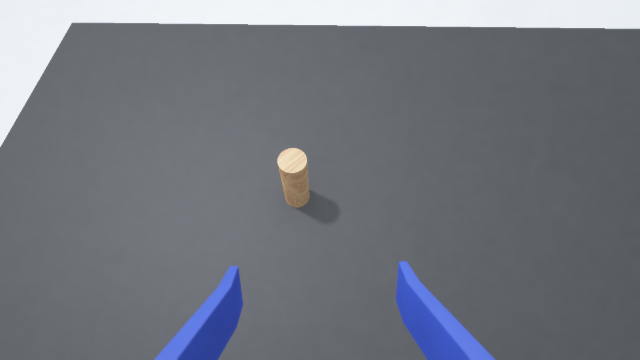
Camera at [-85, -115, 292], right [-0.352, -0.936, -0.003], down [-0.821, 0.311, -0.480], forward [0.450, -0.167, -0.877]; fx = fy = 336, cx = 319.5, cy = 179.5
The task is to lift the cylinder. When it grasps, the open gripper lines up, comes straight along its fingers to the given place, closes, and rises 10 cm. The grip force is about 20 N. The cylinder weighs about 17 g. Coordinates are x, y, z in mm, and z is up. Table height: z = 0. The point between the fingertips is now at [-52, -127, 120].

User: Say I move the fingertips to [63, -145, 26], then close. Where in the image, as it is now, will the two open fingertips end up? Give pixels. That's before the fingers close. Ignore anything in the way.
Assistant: [251, 177] and [337, 175]

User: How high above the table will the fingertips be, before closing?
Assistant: 26 mm

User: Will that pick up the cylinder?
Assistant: Yes

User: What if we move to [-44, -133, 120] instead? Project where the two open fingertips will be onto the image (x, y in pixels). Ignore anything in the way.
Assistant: [249, 266] and [401, 262]

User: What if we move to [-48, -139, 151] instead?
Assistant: [252, 252] and [434, 247]

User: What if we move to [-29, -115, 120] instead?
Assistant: [208, 252] and [357, 248]

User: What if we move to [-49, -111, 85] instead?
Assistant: [227, 303] and [360, 299]
